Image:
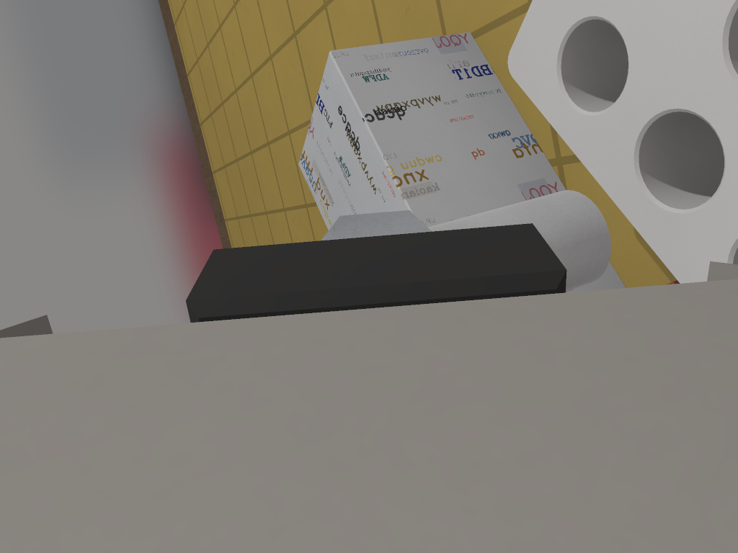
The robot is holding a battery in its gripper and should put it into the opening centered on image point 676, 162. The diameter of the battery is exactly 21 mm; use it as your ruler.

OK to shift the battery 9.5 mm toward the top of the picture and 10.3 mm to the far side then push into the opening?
Not yet. That move goes the wrong way. Move the battery 9.5 mm toward the top of the picture and 10.3 mm to the near side. Then guide it straight in.

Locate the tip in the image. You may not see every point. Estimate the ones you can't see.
[575, 237]

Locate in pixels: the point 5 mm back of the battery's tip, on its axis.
[557, 242]

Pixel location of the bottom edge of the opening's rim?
[690, 209]

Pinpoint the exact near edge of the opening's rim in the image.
[719, 147]

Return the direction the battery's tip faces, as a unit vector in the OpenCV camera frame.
[0.88, -0.26, 0.39]

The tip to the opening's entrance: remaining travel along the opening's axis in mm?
23.6 mm

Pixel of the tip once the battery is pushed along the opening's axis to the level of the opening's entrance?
[651, 213]

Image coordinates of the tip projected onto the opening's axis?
[596, 184]

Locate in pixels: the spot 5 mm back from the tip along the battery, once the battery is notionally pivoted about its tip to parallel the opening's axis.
[557, 242]
